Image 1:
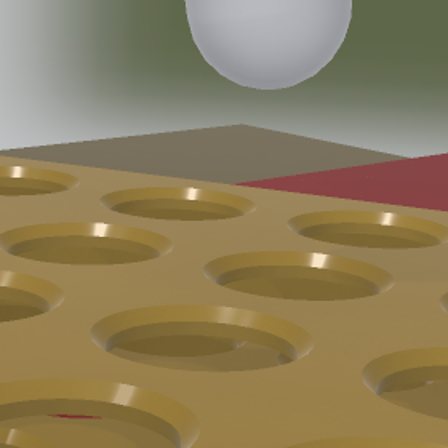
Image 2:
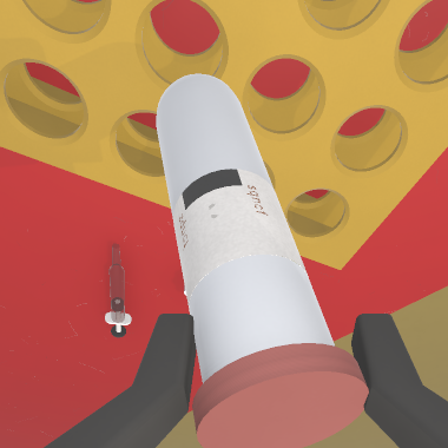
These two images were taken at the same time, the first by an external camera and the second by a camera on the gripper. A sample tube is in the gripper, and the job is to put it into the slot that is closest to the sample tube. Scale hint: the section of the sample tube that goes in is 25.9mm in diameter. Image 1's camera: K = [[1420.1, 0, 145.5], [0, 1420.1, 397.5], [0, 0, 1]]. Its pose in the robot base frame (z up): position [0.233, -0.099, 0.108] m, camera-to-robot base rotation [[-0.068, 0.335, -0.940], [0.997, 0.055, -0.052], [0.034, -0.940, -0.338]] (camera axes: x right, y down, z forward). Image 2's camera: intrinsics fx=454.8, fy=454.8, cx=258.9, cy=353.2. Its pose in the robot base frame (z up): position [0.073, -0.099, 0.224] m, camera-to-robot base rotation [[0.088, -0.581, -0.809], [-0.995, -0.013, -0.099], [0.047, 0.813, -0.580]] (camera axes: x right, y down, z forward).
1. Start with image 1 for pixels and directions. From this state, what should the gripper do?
Swing the sample tube's rear end 10 deg right, pivoting on its tip. Shift the sample tube 5.3 mm right and 3.0 mm towards the camera. Then push it straight in.
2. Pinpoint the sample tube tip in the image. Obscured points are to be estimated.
(278, 86)
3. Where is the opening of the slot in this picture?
(298, 274)
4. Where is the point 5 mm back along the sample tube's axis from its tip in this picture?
(274, 55)
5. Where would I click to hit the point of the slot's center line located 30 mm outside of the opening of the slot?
(311, 88)
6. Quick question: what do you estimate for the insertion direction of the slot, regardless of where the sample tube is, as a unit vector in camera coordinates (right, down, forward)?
[-0.03, 0.94, 0.34]
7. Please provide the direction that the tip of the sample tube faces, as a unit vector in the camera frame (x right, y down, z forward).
[0.14, 0.94, 0.31]
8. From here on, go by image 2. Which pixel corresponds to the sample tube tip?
(194, 103)
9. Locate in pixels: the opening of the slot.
(182, 49)
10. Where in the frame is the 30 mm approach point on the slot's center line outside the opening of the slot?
(177, 91)
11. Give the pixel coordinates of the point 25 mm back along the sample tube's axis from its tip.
(207, 148)
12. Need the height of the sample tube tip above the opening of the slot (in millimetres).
29.6 mm
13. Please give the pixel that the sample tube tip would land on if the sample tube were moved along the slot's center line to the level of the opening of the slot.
(197, 60)
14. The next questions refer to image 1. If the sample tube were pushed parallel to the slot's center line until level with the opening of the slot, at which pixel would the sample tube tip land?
(266, 267)
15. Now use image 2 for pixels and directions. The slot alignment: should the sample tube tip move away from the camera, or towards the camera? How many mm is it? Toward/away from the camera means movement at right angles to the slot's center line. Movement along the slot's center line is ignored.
Towards, 2.5 mm
